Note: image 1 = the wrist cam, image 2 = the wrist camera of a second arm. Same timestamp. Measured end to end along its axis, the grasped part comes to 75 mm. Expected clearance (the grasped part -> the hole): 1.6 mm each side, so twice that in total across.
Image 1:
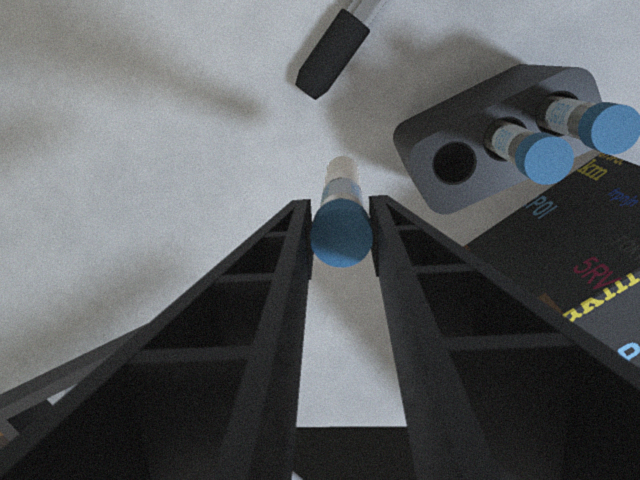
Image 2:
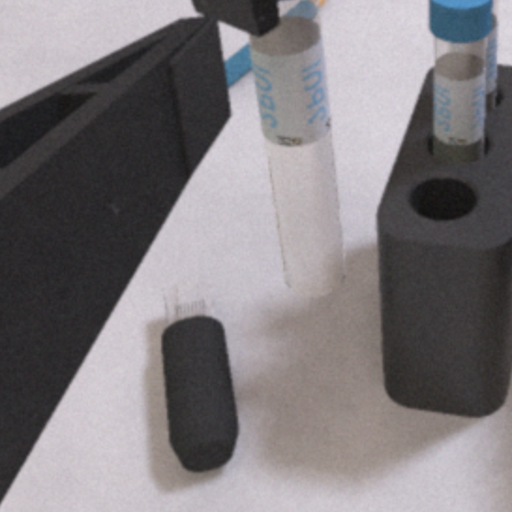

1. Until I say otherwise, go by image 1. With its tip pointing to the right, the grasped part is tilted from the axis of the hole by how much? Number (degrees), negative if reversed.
+1

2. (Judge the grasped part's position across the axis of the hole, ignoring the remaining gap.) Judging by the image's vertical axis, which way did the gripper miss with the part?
Down

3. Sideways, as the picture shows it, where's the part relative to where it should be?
Too far left

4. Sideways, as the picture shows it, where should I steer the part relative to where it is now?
Further right
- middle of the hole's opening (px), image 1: (454, 163)
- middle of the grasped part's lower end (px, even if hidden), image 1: (342, 171)
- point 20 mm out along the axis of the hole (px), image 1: (467, 175)
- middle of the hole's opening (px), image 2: (443, 196)
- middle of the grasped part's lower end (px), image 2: (315, 276)
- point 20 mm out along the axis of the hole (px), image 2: (443, 125)
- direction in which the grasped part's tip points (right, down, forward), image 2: [0.00, 0.81, 0.58]
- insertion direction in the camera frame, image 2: [-0.02, 0.82, 0.57]
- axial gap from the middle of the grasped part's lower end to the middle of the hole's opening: 9.3 mm
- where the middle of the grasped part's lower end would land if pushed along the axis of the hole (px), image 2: (318, 309)
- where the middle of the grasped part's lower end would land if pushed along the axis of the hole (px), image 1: (342, 166)

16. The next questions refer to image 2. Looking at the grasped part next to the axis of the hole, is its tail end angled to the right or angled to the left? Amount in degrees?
left, 1°
